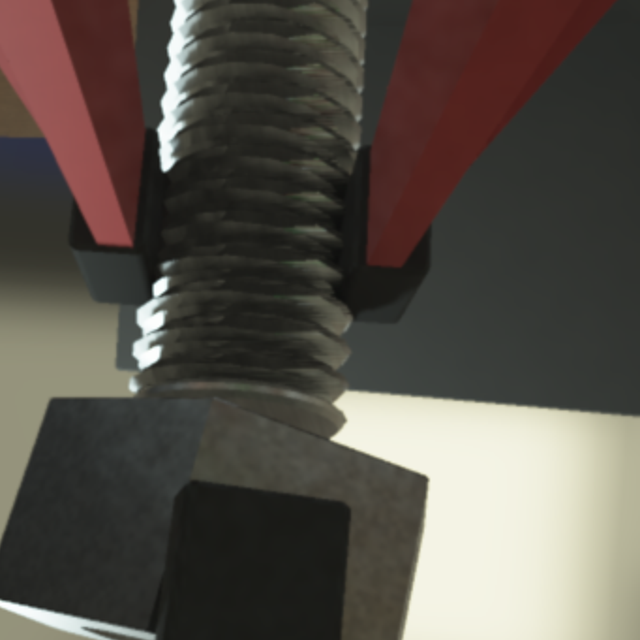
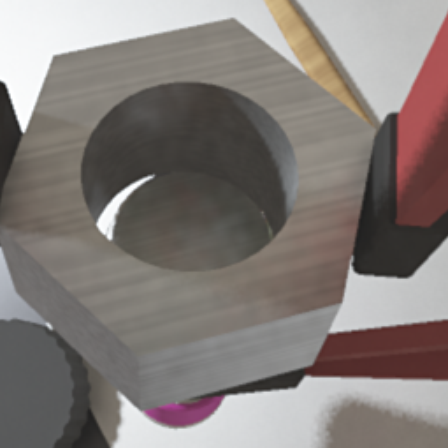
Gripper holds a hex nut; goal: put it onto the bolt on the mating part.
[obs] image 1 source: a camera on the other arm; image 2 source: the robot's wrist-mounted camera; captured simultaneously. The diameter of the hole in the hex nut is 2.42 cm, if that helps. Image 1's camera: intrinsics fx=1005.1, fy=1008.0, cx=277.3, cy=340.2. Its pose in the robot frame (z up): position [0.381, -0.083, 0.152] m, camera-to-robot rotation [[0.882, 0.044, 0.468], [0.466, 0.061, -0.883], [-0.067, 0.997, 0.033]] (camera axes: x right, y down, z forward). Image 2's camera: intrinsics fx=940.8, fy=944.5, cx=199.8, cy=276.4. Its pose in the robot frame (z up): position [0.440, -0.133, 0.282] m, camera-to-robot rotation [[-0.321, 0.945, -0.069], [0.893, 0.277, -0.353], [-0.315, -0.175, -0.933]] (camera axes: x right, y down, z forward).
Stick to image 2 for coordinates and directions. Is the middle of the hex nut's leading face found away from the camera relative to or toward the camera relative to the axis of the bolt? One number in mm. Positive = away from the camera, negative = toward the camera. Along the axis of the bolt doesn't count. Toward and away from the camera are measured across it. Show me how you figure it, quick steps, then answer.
Image 2: leading end at [184, 252], bolt at [190, 247]
Image 1: leading end at [249, 465], bolt at [236, 424]
Let g be the gap along the axis, d the offset away from image 2's camera, and s the offset to the right in image 2
s ≈ -0.9 mm
In image 2 it looks -0.7 mm out along the axis: 0.27 g + 0.96 d + 0.01 s = -0.7
In image 1 it looks 4.2 mm out along the axis: 0.97 g - 0.04 d - 0.23 s = 4.2
Solving: g = 4.0 mm, d = -1.9 mm
So: -1.9

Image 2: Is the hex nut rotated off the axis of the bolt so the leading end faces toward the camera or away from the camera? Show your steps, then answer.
If it were straight, the hex nut would be seen about 15° from end-on
It's seen about 26° from end-on
Its tail end leans 26 - 15 = 11° away from the camera, so its leading end points toward the camera
So: Toward

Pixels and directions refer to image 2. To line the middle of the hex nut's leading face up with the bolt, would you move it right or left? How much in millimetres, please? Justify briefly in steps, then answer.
Leading end at [184, 252], bolt at [190, 247]
Gap along the axis ≈ 4.0 mm
Pushed straight on, it lands at [183, 260]
Its miss has a component of 6.4 px left
Scale that way ≈ 7.4 px/mm
Offset = 6.4 / 7.4 = 0.9 mm
So: Right, 0.9 mm

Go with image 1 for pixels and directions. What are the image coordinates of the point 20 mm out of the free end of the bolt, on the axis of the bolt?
[220, 618]

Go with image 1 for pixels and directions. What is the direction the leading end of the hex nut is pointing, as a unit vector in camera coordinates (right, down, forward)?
[0.24, -0.90, 0.35]

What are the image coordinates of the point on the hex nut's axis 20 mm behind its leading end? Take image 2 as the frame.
[190, 174]

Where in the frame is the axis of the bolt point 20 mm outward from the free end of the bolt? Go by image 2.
[195, 200]

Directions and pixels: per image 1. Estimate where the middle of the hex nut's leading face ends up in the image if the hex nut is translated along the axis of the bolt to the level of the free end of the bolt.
[252, 428]

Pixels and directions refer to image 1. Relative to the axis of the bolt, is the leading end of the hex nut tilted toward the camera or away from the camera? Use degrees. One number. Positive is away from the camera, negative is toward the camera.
2
